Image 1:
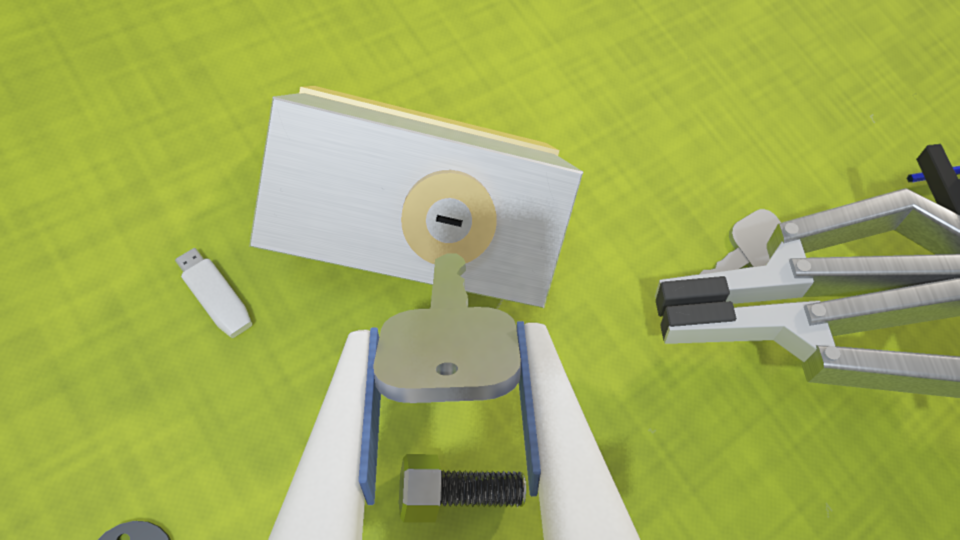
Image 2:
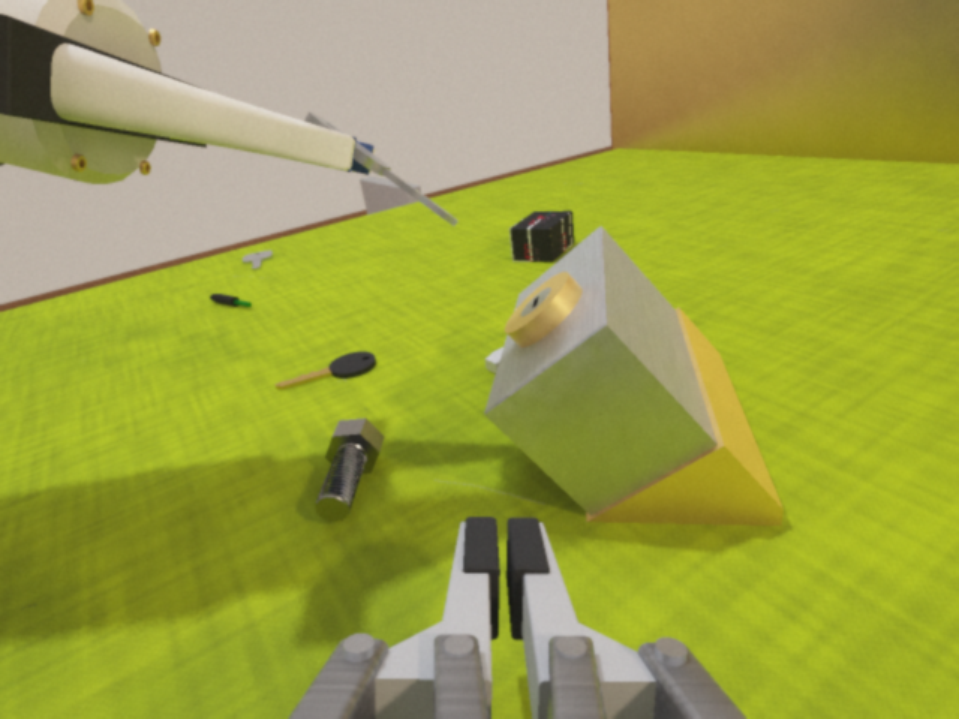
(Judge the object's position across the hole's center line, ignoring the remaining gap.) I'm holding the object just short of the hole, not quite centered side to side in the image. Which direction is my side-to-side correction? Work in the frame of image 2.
Rightward.
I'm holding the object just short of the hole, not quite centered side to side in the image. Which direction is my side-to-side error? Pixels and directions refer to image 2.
Leftward.
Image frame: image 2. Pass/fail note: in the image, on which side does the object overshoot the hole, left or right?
Left
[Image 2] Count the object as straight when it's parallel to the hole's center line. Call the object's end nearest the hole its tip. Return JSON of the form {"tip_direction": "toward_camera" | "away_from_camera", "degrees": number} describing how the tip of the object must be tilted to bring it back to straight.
{"tip_direction": "away_from_camera", "degrees": 3.8}
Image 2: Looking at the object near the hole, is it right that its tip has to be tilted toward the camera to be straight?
No
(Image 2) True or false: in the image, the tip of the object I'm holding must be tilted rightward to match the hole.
False
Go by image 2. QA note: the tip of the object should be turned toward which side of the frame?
Left
